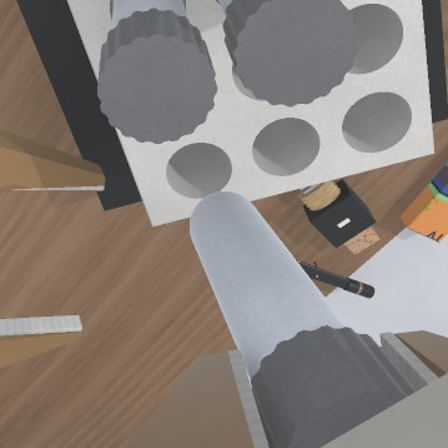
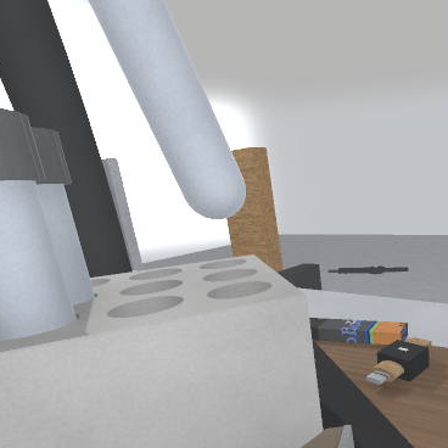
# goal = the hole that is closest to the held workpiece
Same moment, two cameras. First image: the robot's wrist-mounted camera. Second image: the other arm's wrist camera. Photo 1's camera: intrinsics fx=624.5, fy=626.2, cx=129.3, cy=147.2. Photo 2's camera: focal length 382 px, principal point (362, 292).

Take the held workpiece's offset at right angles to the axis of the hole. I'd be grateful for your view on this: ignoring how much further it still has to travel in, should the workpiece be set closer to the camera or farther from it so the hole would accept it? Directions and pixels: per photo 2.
closer
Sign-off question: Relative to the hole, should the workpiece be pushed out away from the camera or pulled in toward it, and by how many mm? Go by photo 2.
In toward the camera, 2.5 mm
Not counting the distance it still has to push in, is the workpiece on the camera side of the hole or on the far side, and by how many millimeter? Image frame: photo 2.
On the far side, 2.5 mm.
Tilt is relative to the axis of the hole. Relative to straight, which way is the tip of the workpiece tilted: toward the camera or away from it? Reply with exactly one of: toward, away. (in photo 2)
toward
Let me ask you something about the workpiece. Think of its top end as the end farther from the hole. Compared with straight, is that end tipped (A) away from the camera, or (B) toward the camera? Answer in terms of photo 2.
A
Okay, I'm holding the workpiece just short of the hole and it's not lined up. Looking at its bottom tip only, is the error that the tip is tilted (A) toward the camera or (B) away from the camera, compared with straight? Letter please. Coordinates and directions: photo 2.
A
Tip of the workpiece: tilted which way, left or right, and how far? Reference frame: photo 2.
15.1° to the right
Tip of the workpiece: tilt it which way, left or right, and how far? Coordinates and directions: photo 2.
15.1° to the left
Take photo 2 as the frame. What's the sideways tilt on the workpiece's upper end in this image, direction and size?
Left, 15.1°
